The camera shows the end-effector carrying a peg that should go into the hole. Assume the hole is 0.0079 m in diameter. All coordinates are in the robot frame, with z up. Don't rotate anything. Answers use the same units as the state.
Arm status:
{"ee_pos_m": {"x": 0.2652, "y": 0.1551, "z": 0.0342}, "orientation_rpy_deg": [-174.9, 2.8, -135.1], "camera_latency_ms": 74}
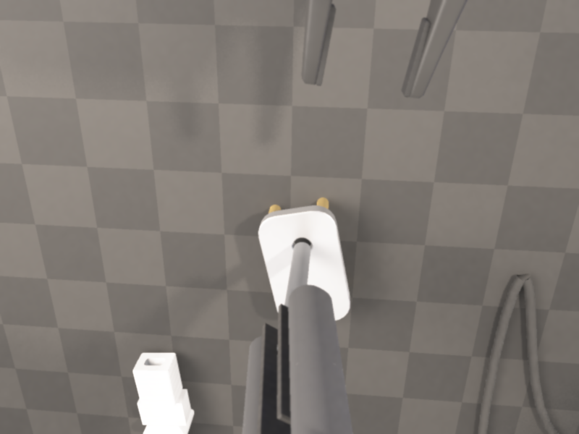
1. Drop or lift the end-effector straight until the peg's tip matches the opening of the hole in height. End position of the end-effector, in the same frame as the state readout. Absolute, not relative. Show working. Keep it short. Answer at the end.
Now at {"x": 0.2652, "y": 0.1551, "z": 0.0342}
Move by {"x": 0.0000, "y": 0.0000, "z": -0.0031}
x: 0.2652 + 0.0000 = 0.2652
y: 0.1551 + 0.0000 = 0.1551
z: 0.0342 - 0.0031 = 0.0311
Answer: {"x": 0.2652, "y": 0.1551, "z": 0.0311}
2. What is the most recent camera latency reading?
74 ms
